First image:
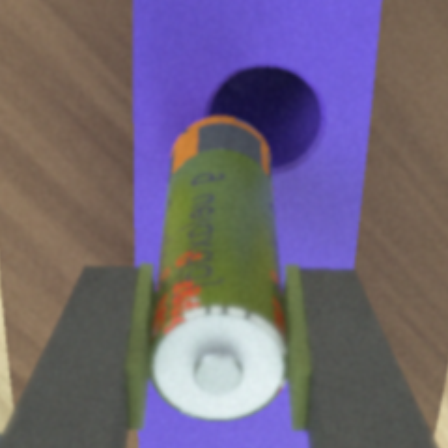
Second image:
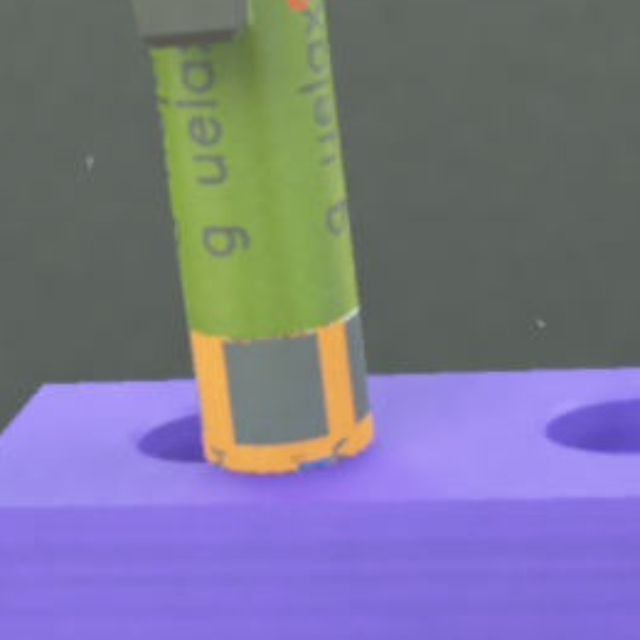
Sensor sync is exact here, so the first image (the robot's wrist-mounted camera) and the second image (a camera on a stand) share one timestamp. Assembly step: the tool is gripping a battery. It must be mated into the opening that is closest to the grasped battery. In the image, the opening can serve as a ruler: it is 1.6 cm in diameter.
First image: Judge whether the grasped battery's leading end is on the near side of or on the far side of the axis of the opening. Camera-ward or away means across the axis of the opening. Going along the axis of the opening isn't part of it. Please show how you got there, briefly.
The first image: tip at (220, 161), opening at (265, 120)
The second image: tip at (289, 446), opening at (228, 429)
Let g be the gap along the axis, d the offset away from the first image's camera, and s the offset to the right in the first image
s ≈ -6.7 mm
In the first image it looks 5.2 mm out along the axis: 0.41 g + 0.91 d + 0.05 s = 5.2
In the second image it looks -1.9 mm out along the axis: 0.95 g - 0.04 d + 0.31 s = -1.9
Solving: g = 0.4 mm, d = 5.9 mm
Final answer: far side
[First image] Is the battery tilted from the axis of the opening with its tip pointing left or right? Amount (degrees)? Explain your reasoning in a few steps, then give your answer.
Tip at (220, 161)
50 mm back along its center line: (218, 368)
If it were straight, that would be at (222, 383)
The difference has a component of 2.6 px left
At about 9.93 px/mm, that's 2.6 / 9.93 = 0.3 mm
Its tail end leans asin(0.3 / 50) = 0° that way
Final answer: 0°
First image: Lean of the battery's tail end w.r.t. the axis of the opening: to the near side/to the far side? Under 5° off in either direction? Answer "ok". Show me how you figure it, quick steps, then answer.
If it were straight, the battery would be seen about 27° from end-on
It's seen about 24° from end-on
Its tail end leans 27 - 24 = 3° to the near side, so its tip points to the far side
Final answer: ok
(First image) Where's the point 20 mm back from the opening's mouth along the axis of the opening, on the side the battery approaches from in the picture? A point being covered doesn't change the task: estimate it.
(272, 187)
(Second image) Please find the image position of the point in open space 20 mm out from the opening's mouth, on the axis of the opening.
(208, 206)
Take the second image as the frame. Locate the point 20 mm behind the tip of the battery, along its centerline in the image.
(260, 217)
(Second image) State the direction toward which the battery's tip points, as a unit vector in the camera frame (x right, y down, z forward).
[0.12, 0.97, 0.23]
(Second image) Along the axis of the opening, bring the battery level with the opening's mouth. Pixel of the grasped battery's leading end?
(289, 451)
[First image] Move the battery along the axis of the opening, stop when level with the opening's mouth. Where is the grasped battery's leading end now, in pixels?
(220, 160)
